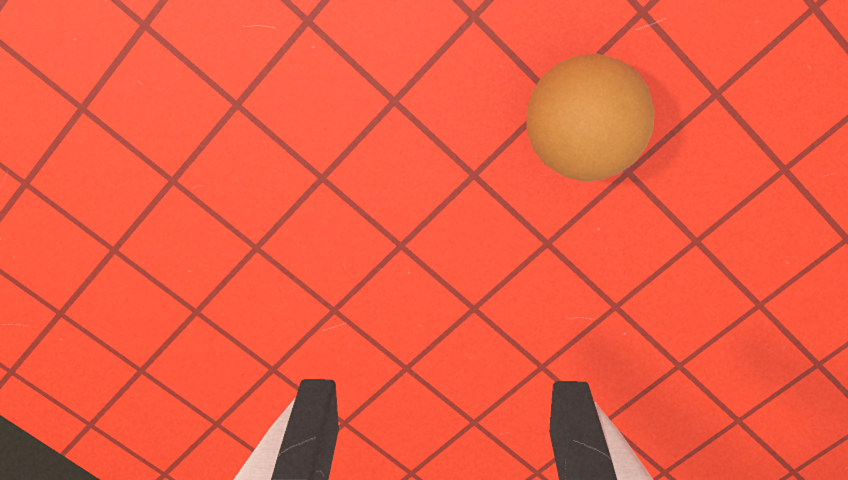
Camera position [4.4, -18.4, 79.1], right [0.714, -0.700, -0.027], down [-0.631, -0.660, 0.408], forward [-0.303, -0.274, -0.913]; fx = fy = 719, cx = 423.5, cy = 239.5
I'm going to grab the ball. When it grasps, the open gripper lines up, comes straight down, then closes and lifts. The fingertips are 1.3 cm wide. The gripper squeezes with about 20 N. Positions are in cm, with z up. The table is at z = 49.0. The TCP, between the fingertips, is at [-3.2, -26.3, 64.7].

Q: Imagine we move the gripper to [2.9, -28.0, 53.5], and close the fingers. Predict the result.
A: It slips out of the fingers as they lift.

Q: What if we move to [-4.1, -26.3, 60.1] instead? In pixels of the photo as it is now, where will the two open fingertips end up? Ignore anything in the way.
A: [336, 331] and [505, 332]

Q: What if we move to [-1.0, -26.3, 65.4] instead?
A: [398, 370] and [628, 372]
